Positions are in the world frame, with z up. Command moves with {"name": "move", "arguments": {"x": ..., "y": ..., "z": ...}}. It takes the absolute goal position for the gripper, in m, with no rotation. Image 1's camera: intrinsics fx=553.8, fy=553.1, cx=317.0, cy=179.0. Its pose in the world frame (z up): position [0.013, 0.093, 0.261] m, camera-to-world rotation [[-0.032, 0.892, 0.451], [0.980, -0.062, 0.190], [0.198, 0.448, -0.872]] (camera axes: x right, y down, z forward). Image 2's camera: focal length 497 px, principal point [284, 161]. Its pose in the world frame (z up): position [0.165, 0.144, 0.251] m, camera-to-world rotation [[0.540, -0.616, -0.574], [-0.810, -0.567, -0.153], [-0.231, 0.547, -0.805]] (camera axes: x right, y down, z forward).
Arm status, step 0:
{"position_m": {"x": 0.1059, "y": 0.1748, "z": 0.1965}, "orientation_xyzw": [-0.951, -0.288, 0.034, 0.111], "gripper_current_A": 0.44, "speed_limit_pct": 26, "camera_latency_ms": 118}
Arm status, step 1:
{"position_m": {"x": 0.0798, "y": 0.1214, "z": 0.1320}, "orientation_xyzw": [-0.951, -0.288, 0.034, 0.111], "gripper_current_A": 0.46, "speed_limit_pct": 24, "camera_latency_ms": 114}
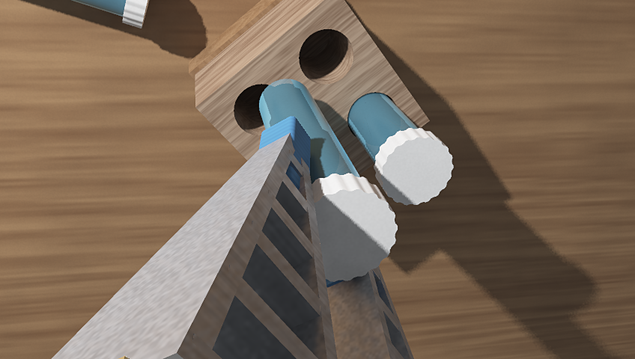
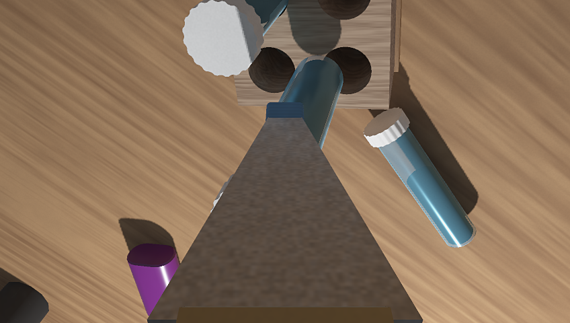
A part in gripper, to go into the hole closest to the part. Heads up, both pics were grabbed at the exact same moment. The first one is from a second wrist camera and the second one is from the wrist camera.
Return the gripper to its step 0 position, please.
{"name": "move", "arguments": {"x": 0.1059, "y": 0.1748, "z": 0.1965}}

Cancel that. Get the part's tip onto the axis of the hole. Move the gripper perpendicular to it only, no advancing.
{"name": "move", "arguments": {"x": 0.0850, "y": 0.1135, "z": 0.1320}}
